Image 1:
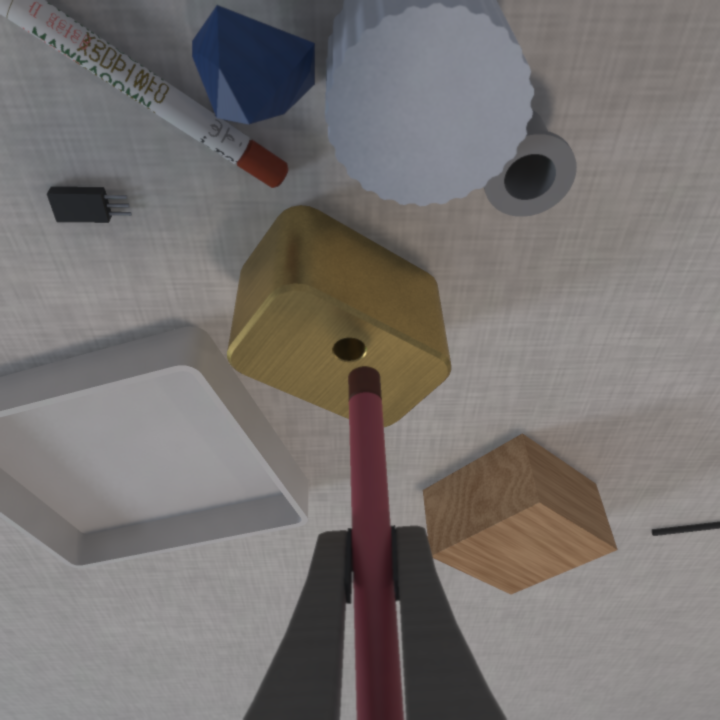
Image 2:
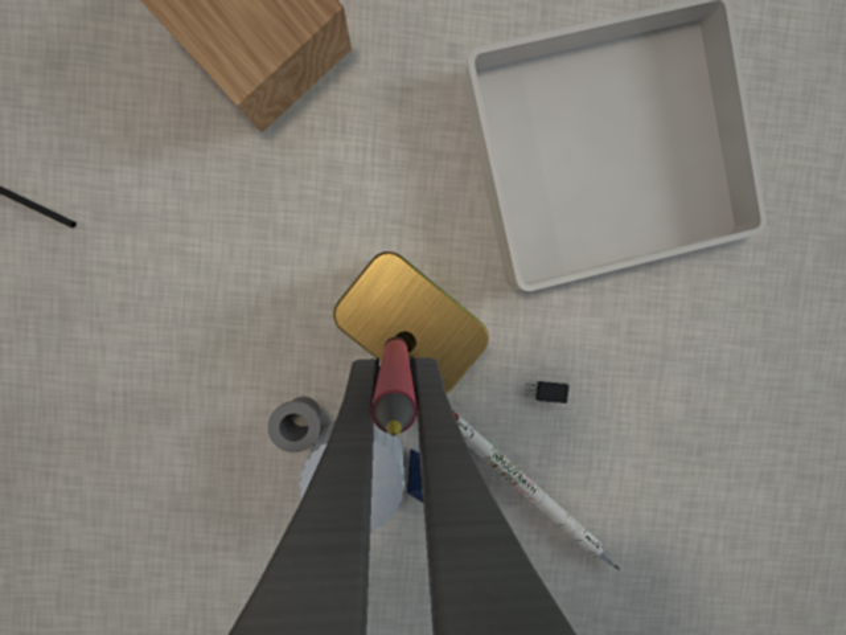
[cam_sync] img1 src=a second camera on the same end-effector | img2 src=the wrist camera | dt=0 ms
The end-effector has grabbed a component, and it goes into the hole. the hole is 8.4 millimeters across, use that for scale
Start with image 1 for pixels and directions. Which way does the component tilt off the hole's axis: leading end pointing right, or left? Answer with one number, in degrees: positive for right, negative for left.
0

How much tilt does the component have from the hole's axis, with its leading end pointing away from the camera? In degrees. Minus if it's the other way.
-1

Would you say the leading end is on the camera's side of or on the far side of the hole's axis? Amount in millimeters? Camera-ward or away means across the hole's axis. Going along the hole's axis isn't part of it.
camera's side, 0.5 mm

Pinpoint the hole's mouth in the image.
(349, 350)

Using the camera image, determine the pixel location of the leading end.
(364, 374)

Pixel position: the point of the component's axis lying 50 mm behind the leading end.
(373, 566)

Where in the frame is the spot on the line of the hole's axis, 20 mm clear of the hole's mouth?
(350, 410)

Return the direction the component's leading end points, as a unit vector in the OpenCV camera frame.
[-0.03, -0.73, 0.69]

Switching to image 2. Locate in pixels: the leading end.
(395, 347)

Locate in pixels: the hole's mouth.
(404, 342)

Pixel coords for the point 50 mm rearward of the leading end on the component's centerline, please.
(395, 376)

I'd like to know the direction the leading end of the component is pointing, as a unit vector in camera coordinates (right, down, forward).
[-0.06, -0.07, 1.00]

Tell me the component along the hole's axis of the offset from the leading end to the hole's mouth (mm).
9.0 mm

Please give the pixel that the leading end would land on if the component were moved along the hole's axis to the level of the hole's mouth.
(395, 343)

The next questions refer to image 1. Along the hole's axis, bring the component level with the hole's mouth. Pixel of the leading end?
(362, 348)
